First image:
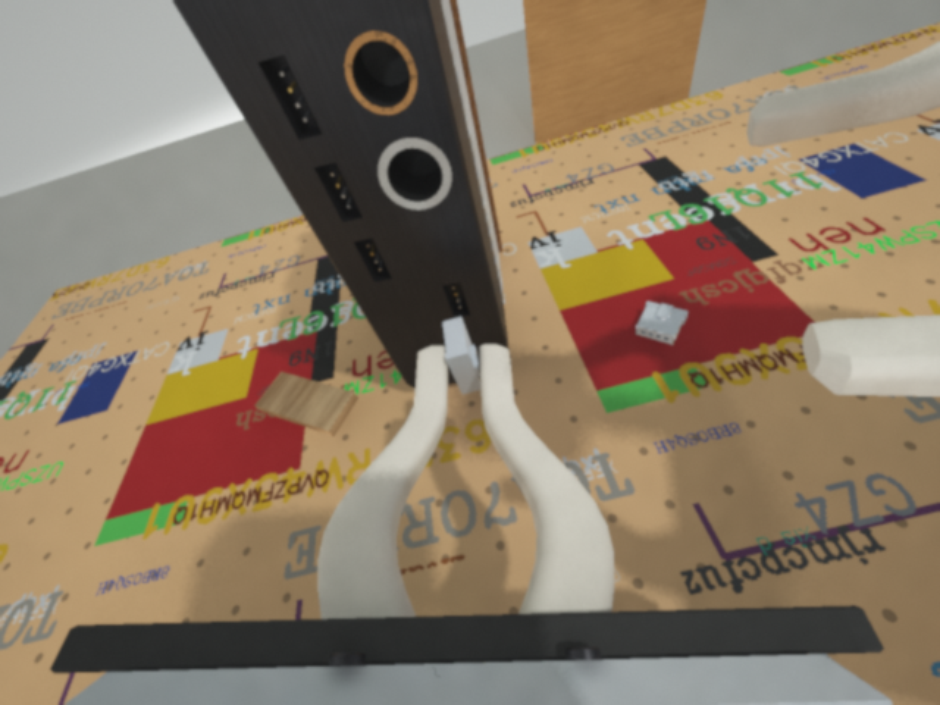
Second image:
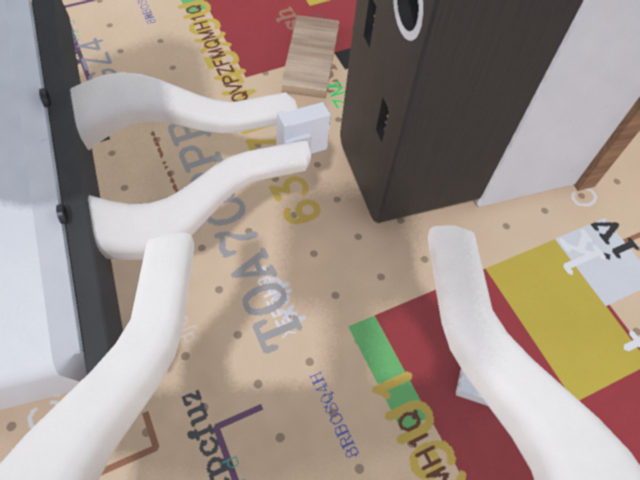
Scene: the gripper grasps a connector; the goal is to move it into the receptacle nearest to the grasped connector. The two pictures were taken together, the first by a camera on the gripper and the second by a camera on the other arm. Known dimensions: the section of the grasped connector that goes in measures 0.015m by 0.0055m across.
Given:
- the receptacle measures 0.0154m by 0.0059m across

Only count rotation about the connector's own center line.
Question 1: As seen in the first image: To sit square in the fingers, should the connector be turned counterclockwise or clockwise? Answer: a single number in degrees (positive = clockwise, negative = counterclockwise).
+13
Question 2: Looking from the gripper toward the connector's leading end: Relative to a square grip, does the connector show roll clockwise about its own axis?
No
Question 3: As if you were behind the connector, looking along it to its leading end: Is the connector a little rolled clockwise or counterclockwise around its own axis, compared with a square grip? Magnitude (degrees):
Counterclockwise, 13°
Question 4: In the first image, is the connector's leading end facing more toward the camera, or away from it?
Away
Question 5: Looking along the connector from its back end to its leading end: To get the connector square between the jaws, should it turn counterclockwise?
No
